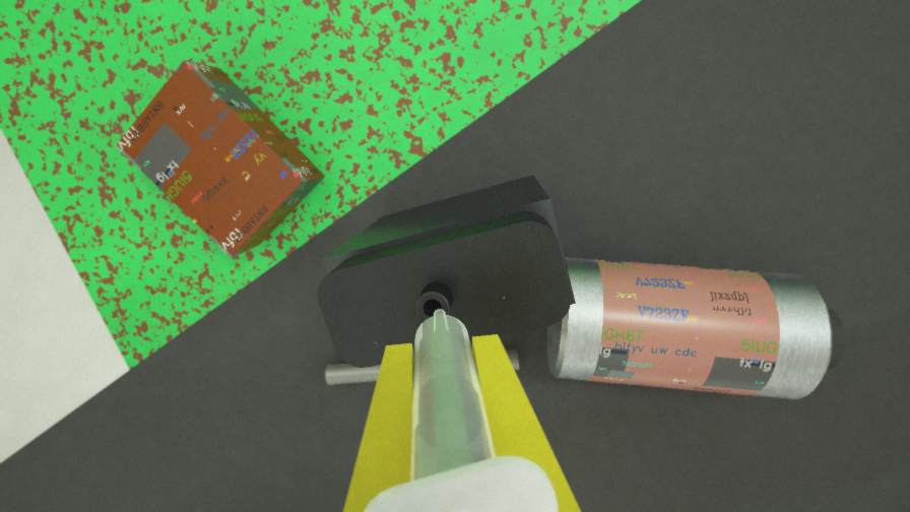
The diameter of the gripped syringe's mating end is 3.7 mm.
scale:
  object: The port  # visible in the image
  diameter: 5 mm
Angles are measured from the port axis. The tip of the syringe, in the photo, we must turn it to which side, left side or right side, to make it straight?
right
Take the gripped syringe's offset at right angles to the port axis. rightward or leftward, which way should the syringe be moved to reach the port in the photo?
leftward
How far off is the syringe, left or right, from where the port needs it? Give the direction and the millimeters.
2.2 mm right
